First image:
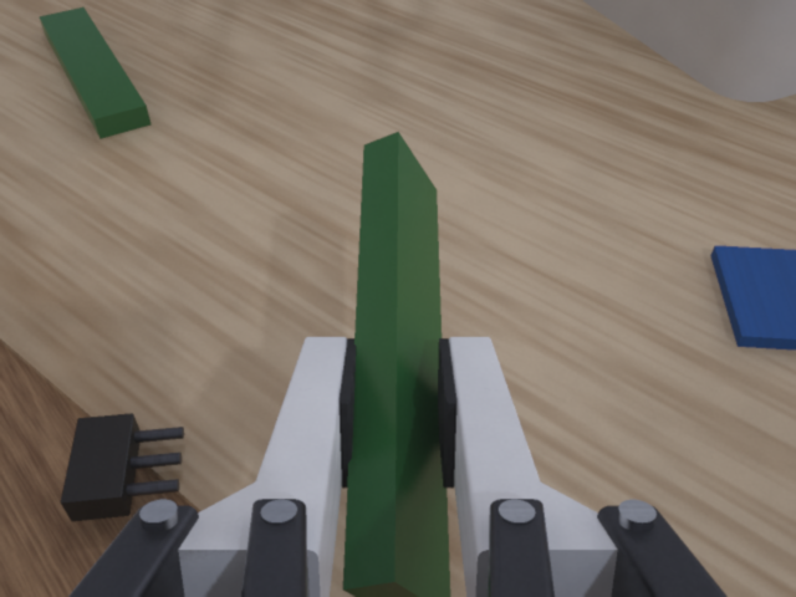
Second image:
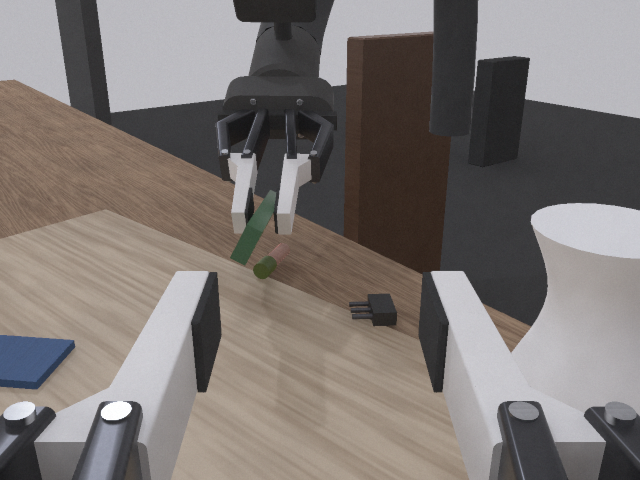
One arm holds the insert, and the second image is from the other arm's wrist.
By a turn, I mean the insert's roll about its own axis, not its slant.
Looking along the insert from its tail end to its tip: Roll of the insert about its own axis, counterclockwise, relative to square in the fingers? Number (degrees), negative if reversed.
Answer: +27
